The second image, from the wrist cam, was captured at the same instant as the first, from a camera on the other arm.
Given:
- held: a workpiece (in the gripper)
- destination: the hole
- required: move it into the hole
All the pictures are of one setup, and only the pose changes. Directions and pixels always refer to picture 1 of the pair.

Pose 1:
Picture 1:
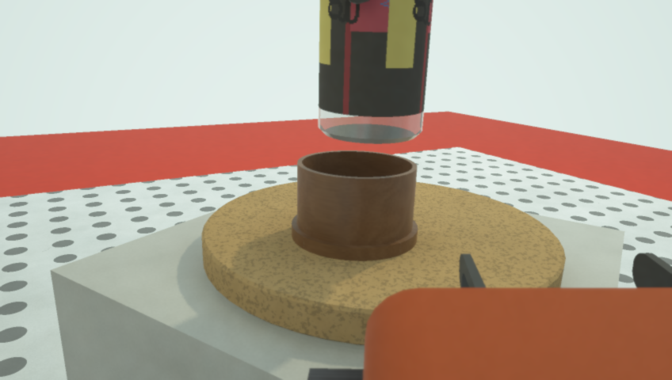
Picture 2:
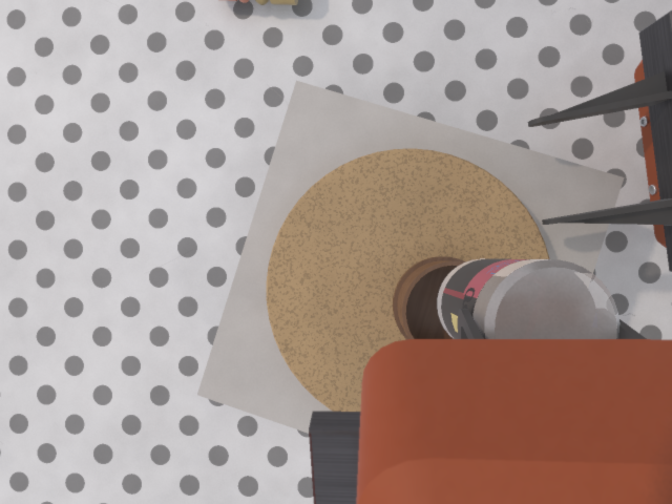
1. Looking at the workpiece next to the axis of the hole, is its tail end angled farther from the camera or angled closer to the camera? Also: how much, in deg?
Closer, 3°
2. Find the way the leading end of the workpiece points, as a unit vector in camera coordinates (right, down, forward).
[-0.02, 0.94, 0.33]
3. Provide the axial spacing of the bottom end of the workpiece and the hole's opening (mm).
12.8 mm

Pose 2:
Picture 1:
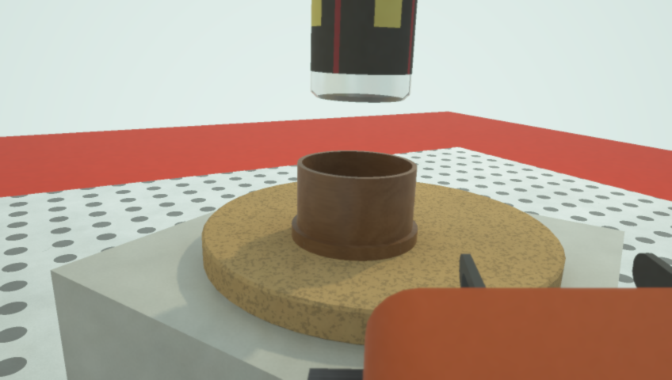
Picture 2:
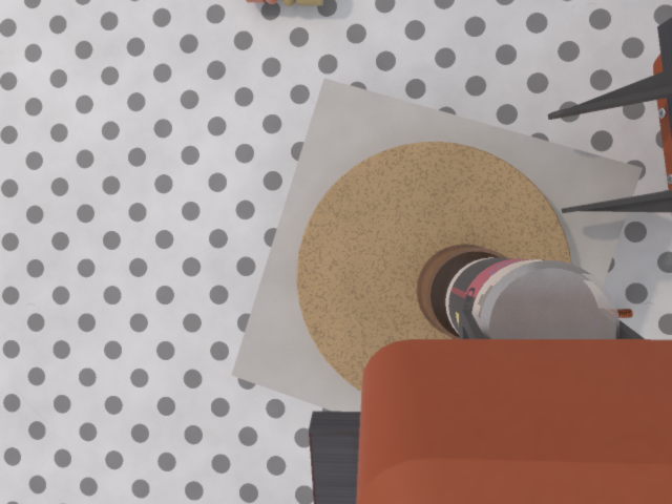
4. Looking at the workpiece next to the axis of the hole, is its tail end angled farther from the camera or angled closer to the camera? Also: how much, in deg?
0°
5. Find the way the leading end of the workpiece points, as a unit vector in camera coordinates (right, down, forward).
[-0.03, 0.96, 0.29]
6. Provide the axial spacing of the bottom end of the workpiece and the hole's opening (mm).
23.9 mm

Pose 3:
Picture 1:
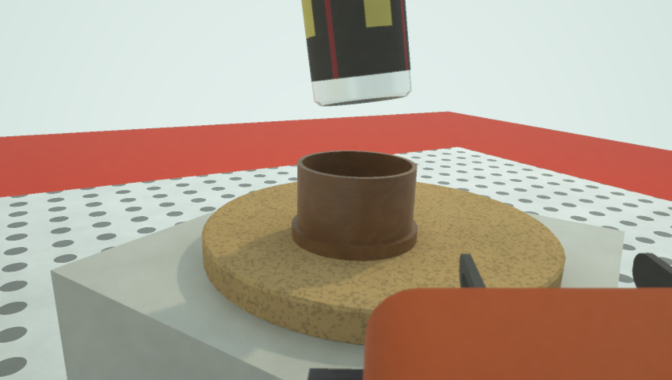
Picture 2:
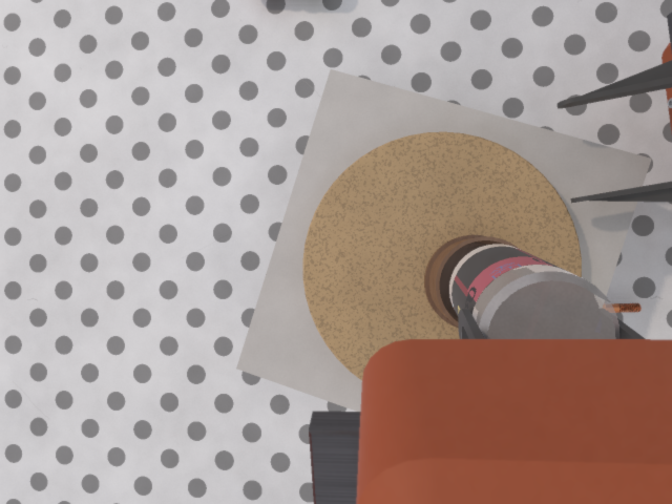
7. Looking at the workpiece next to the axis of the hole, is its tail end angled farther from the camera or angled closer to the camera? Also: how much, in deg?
Farther, 3°
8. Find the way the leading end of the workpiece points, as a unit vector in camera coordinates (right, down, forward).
[0.11, 0.97, 0.22]
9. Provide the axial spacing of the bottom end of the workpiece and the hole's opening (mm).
22.5 mm
